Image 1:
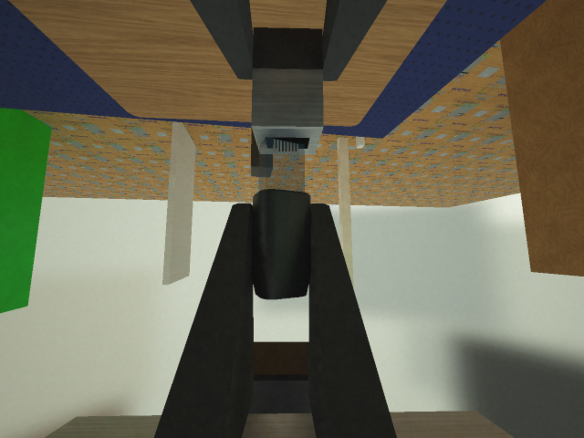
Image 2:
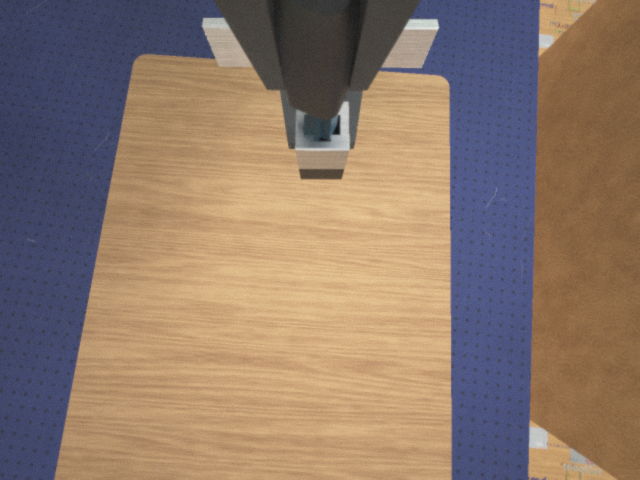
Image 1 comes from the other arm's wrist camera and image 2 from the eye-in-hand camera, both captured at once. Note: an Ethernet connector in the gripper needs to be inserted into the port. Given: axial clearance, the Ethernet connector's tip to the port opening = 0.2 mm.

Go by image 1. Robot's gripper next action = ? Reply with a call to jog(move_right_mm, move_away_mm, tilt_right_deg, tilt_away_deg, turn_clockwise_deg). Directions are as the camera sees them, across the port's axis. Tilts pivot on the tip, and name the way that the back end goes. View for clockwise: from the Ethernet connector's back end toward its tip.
jog(1.7, -0.6, 0, 0, -23)
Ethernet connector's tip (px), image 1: [281, 144]
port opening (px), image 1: [287, 143]
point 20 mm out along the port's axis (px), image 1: [287, 211]
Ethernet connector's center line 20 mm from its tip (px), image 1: [281, 212]
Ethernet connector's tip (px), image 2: [317, 126]
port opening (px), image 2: [322, 124]
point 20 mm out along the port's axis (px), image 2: [323, 80]
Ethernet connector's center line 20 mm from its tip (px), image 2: [317, 81]
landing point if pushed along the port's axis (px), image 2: [317, 126]
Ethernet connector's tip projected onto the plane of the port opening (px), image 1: [281, 144]
